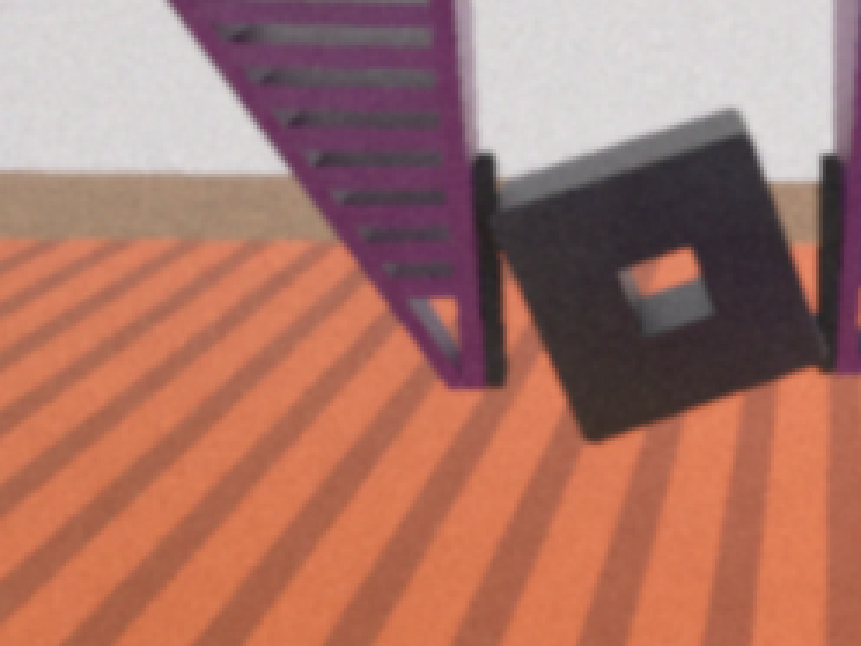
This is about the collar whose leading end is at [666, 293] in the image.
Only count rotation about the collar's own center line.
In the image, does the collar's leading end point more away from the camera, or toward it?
Toward
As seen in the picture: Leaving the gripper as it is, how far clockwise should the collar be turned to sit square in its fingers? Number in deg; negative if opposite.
19
